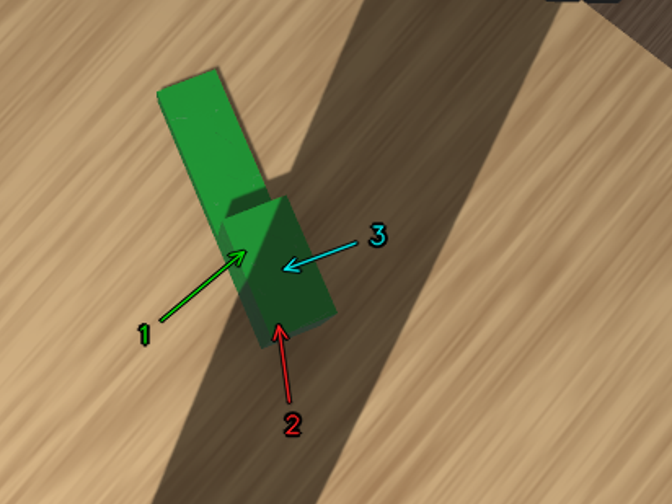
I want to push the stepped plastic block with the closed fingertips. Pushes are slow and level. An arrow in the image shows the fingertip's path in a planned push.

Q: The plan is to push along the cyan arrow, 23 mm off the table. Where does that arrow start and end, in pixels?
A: From (355, 243) to (284, 269)

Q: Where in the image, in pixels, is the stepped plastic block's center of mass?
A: (257, 241)

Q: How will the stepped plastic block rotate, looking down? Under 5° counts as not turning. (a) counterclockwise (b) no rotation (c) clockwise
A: c
